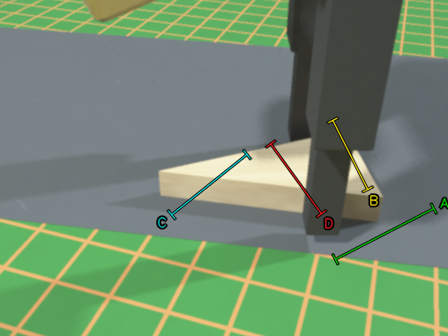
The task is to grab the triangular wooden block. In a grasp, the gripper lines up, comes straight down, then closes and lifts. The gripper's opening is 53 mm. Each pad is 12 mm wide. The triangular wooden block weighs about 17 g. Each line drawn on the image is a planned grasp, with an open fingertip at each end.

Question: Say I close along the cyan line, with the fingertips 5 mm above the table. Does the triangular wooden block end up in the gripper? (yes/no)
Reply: yes
